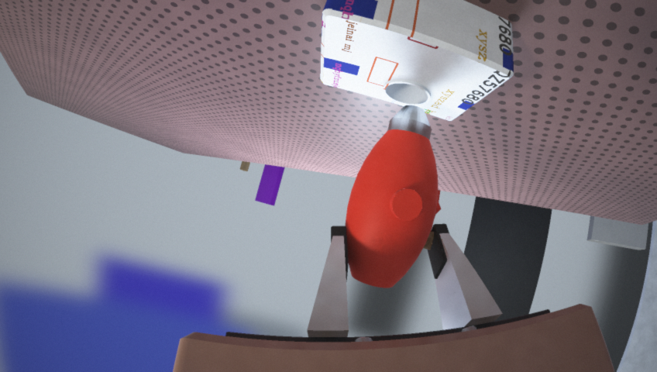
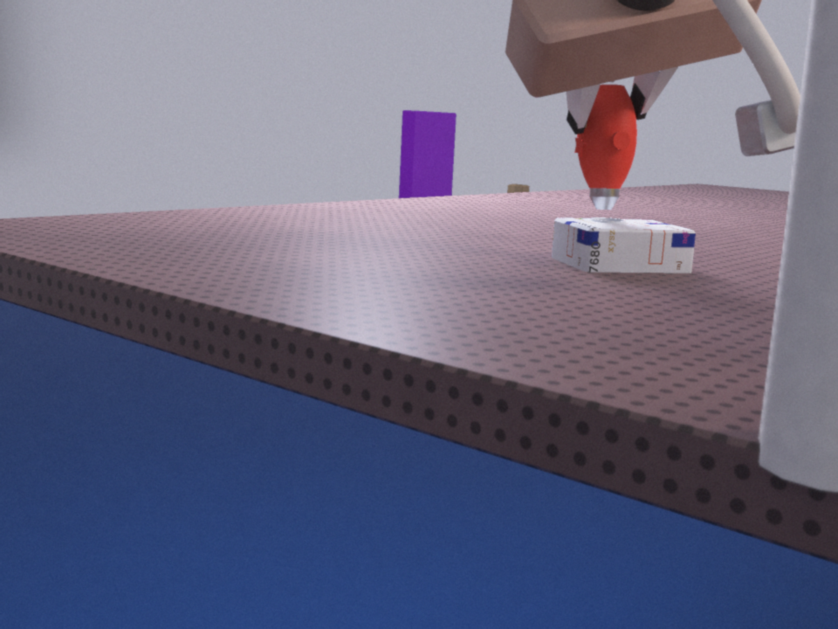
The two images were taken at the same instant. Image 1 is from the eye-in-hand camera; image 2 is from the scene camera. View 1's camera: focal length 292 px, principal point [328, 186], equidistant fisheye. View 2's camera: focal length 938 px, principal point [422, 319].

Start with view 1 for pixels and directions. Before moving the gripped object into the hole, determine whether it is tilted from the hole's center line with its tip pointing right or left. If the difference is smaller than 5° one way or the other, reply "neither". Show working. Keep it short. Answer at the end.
Tip at [413, 109]
50 mm back along its center line: [390, 212]
If it were straight, that would be at [392, 212]
The difference has a component of 1.1 px left
At about 2.22 px/mm, that's 1.1 / 2.22 = 0.5 mm
Its tail end leans asin(0.5 / 50) = 1° that way, so its tip points right
So: neither
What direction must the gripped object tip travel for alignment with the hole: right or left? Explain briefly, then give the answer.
Tip at [413, 109], hole at [406, 94]
Gap along the axis ≈ 6.8 mm
Pushed straight in, it lands at [416, 96]
Its miss has a component of 9.9 px right
Scale that way ≈ 2.06 px/mm
Offset = 9.9 / 2.06 = 4.8 mm
So: left
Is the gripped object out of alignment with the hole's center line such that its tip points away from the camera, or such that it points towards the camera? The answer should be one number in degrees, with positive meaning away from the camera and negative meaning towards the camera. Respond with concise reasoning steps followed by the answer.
If it were straight, the gripped object would be seen about 65° from end-on
It's seen about 70° from end-on
Its tail end leans 70 - 65 = 5° away from the camera, so its tip points towards the camera
So: -5
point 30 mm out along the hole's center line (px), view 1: [394, 152]
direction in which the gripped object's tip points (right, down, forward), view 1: [0.24, -0.97, 0.02]
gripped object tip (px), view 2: [603, 209]
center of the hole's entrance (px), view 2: [608, 219]
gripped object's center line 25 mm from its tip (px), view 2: [605, 172]
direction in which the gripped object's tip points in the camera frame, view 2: [-0.02, 0.99, 0.13]
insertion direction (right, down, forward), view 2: [-0.05, 0.98, 0.21]
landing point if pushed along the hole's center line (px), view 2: [602, 219]
